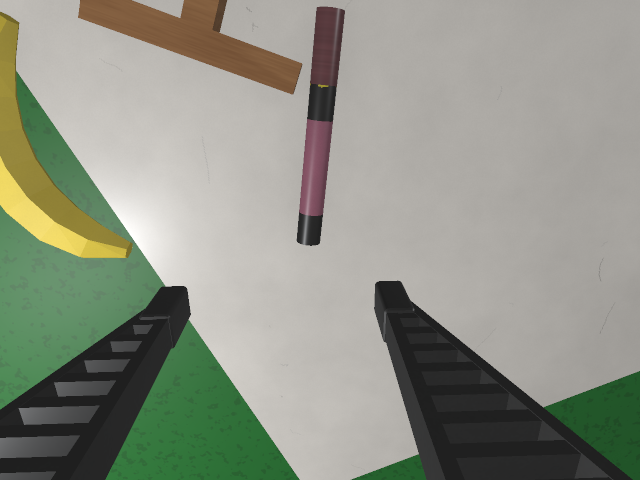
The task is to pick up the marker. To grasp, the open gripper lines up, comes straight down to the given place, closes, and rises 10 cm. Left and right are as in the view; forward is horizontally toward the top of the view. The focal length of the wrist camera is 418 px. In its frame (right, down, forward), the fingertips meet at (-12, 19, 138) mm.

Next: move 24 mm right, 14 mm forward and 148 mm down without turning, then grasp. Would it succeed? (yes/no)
yes

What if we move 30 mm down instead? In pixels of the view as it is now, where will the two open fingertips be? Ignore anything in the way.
(209, 263) and (363, 260)

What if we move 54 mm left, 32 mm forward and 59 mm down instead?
(91, 169) and (233, 166)

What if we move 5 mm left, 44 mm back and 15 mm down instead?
(199, 380) and (352, 376)
